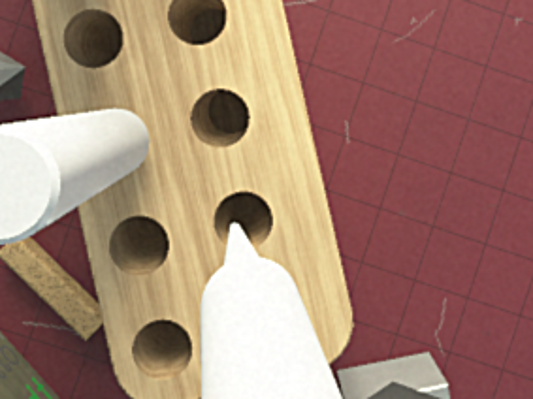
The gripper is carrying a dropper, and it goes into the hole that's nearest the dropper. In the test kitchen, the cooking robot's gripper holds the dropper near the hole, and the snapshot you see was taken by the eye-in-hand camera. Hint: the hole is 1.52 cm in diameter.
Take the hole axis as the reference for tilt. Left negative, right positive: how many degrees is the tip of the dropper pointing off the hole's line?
-6°

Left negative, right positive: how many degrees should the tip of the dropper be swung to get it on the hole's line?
6°

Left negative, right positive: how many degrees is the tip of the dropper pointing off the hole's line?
-6°

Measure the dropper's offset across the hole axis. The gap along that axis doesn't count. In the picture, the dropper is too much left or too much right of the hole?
Too much left

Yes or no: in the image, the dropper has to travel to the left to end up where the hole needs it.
No

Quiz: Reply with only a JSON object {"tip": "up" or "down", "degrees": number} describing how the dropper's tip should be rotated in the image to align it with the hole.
{"tip": "down", "degrees": 3}

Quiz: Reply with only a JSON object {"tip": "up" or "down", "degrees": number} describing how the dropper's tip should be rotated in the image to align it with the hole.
{"tip": "down", "degrees": 3}
